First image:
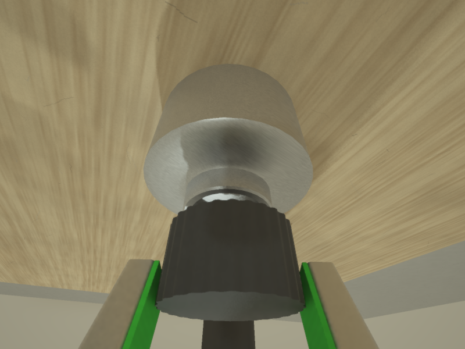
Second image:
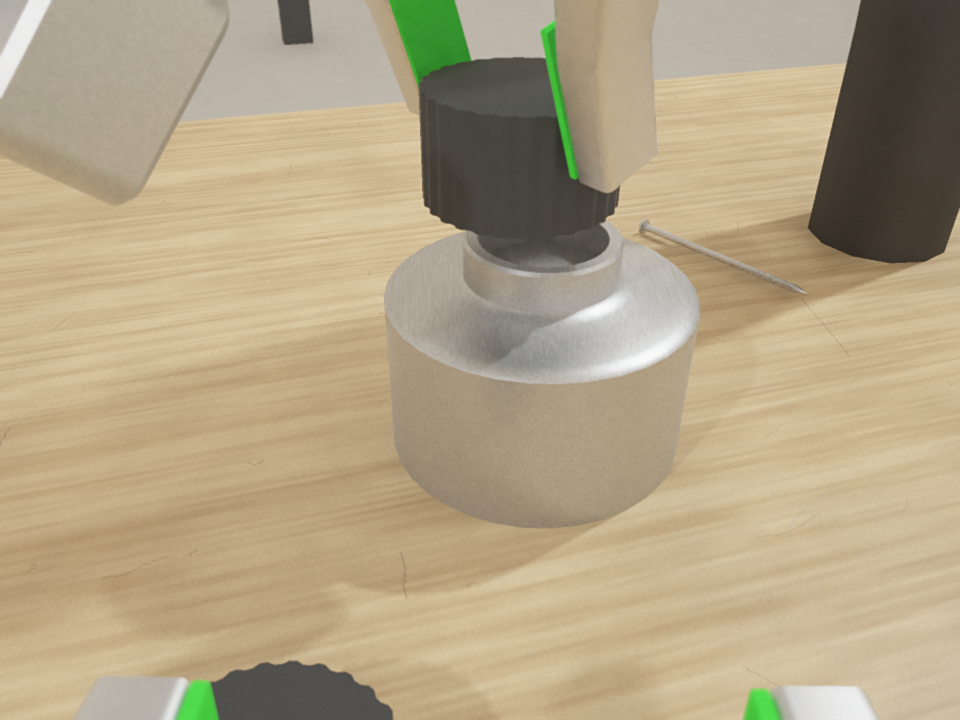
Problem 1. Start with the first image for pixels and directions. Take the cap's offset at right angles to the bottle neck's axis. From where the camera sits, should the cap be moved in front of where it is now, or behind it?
behind
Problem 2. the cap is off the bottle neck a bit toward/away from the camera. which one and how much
toward, 7.0 mm
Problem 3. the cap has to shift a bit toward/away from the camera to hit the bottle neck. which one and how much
away, 7.0 mm
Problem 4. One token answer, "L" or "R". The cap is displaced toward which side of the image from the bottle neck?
R
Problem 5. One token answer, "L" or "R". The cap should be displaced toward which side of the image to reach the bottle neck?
L
